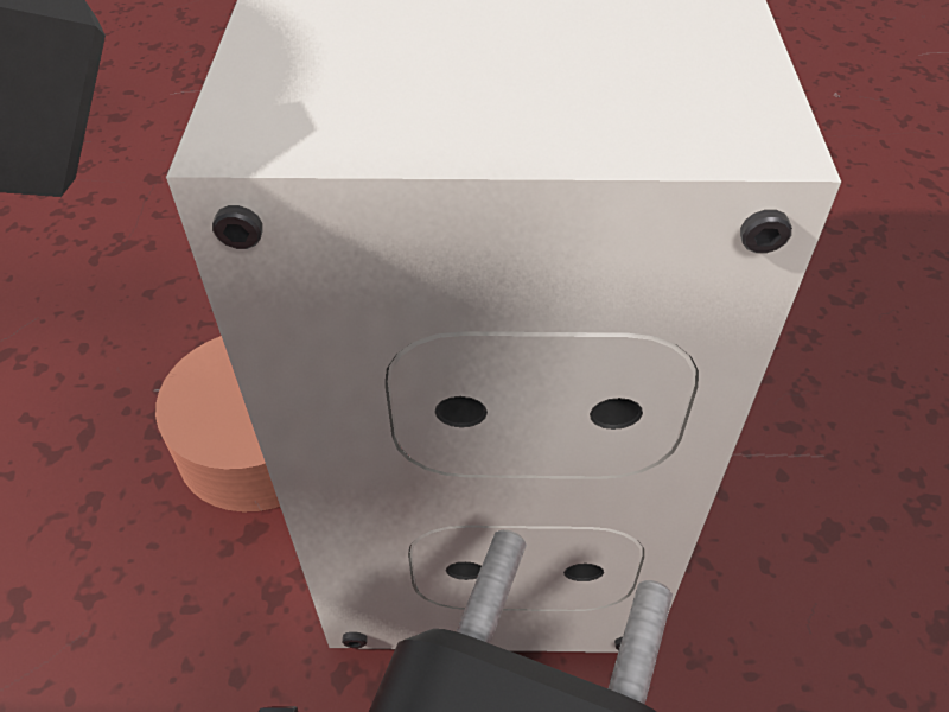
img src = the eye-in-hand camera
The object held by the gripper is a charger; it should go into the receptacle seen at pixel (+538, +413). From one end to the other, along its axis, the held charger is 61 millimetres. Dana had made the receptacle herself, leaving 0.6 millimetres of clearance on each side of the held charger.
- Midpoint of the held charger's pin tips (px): (582, 560)
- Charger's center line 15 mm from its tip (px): (545, 675)
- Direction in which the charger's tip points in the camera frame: [0.36, -0.77, 0.53]
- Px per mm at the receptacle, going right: 8.2
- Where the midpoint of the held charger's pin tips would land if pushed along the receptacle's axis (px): (576, 479)
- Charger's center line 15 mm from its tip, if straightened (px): (590, 680)
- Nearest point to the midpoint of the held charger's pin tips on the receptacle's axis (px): (541, 499)
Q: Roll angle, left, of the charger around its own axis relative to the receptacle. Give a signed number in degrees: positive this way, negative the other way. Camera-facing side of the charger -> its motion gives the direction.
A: 0
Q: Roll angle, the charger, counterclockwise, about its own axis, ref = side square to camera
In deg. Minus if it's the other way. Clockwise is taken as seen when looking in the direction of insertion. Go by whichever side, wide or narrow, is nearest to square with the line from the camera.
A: +2
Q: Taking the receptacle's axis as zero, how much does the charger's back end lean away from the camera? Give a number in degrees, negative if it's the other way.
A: +4
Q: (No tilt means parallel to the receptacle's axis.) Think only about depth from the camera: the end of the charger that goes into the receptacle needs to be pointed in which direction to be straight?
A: Away from the camera
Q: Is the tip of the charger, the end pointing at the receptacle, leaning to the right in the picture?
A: Yes
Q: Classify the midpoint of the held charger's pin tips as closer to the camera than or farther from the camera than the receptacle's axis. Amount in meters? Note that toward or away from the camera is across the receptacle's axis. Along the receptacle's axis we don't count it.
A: Farther, 0.015 m
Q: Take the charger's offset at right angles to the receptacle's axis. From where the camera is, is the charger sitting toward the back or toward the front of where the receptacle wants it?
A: back
